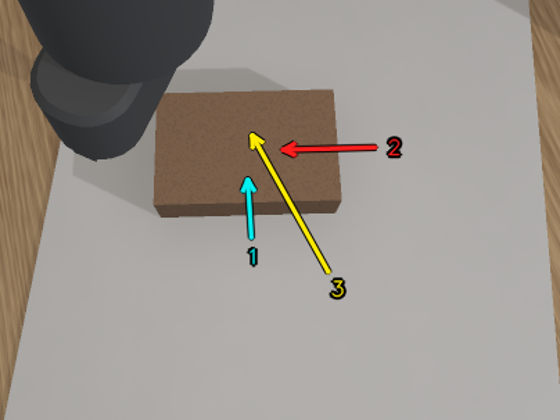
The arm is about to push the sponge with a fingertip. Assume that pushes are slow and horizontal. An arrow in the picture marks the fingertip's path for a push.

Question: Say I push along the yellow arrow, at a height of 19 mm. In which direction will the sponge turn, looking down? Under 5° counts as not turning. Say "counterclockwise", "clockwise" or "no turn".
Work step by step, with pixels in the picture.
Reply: The push goes from (328, 271) to (252, 135).
In the picture, it goes mostly up.
The center of mass is at (246, 153).
The push's line passes right of the center of mass.
Pushing up, right of the center of mass, turns it counterclockwise.
Answer: counterclockwise
